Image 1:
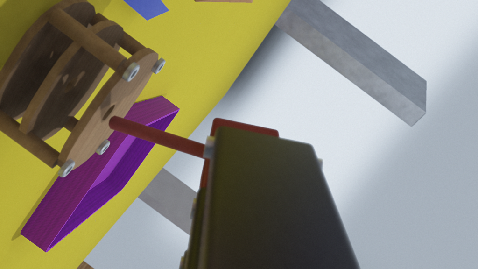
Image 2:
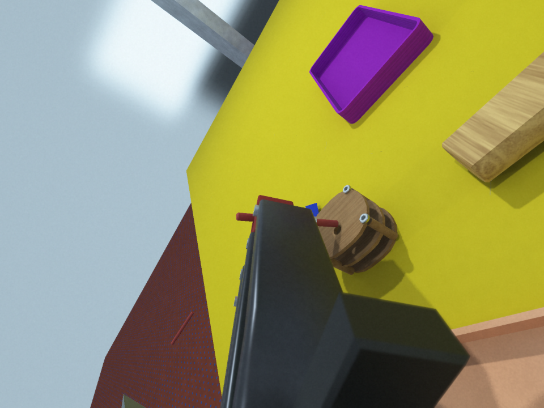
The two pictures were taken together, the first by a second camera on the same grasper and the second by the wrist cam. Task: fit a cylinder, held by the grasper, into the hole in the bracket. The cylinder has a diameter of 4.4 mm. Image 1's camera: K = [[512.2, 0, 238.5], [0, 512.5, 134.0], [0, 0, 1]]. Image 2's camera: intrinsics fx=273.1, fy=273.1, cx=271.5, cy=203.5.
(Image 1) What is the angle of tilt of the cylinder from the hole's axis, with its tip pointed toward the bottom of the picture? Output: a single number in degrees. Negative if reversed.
18
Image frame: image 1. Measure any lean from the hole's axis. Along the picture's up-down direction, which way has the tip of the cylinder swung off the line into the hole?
Downward
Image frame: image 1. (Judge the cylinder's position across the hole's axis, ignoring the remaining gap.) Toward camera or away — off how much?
3 mm away from the camera.
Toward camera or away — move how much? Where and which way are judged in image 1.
3 mm toward the camera.
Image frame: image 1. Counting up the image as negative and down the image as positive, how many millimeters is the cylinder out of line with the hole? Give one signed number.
+2 mm
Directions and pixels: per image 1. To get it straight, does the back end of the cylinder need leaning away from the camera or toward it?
Away from the camera
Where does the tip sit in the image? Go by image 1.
[110, 121]
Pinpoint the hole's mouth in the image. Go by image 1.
[108, 112]
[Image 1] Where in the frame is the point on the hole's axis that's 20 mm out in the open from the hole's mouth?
[161, 151]
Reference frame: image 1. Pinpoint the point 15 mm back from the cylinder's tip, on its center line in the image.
[155, 135]
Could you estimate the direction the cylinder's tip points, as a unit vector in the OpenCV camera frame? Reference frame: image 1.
[-0.94, -0.29, 0.15]
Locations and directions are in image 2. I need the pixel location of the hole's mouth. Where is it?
[337, 230]
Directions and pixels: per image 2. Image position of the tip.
[337, 223]
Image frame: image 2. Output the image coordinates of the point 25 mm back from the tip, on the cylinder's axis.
[299, 221]
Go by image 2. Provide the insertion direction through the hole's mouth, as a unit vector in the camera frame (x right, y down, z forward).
[0.80, 0.42, 0.42]
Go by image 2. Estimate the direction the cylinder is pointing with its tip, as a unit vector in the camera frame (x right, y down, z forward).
[0.94, 0.09, 0.32]
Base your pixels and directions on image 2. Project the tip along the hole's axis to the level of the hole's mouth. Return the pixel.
[339, 225]
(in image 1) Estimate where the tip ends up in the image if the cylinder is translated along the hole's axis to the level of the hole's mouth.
[106, 118]
